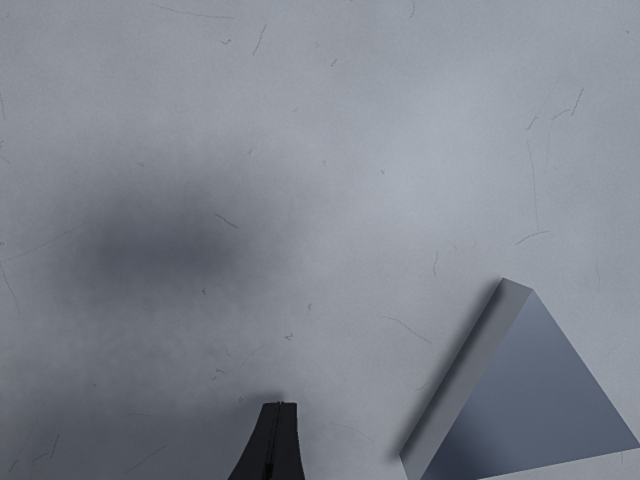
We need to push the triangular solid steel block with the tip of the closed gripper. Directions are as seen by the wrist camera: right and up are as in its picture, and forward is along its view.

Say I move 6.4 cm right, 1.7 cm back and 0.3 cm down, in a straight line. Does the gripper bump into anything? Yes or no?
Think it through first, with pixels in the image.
Path of the gripper's tip: (280, 408) to (512, 445)
Height above the table: 1.1 cm to 2.9 cm
Nothing is in the way.
Answer: No
